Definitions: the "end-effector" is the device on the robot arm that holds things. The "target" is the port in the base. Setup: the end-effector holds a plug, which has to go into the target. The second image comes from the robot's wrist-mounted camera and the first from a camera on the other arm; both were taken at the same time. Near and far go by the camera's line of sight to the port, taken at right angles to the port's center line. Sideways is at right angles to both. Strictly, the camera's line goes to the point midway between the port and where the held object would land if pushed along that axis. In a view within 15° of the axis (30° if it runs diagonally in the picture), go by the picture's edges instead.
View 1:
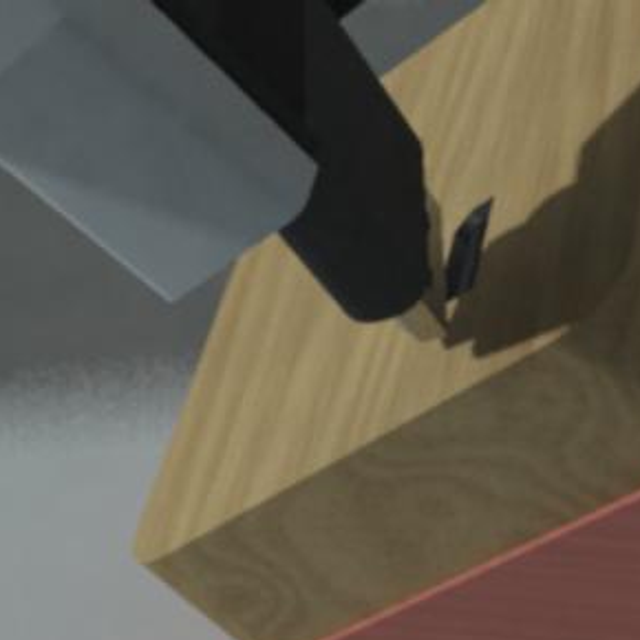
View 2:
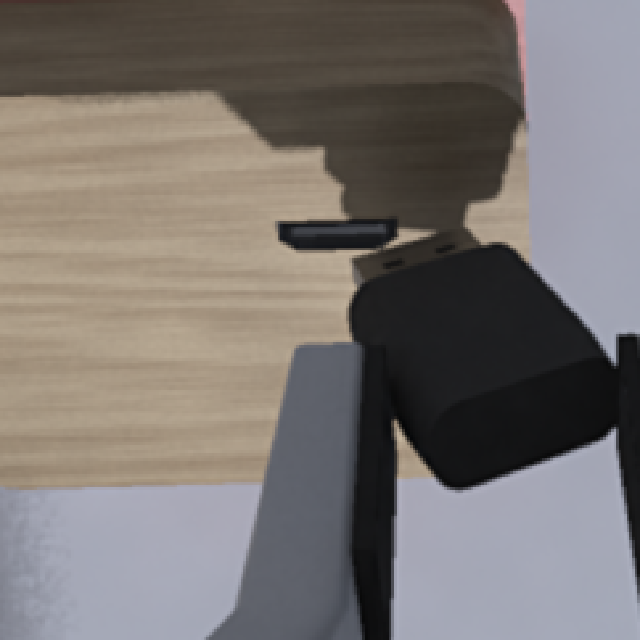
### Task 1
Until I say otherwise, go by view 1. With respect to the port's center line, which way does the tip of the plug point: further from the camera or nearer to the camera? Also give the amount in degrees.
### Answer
Further, 29 deg

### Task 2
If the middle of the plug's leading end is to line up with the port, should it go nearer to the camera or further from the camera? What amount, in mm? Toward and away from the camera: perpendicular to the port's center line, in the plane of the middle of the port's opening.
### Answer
Further, 7.5 mm

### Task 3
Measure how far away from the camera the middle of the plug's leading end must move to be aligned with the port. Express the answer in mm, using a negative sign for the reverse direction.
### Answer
7.5

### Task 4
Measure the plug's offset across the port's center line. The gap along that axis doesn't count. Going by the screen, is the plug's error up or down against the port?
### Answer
The error is down on the screen.
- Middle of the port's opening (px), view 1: x=464, y=252
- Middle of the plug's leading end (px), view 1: x=423, y=278
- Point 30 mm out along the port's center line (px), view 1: x=248, y=35
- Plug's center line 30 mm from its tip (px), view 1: x=280, y=90
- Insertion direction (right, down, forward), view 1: [0.70, 0.58, 0.42]
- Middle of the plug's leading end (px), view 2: x=410, y=259
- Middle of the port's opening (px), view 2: x=338, y=235
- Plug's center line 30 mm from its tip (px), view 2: x=512, y=399
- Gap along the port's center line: 4.3 mm
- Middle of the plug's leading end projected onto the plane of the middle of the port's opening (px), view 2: x=411, y=230
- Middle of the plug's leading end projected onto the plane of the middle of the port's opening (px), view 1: x=453, y=308
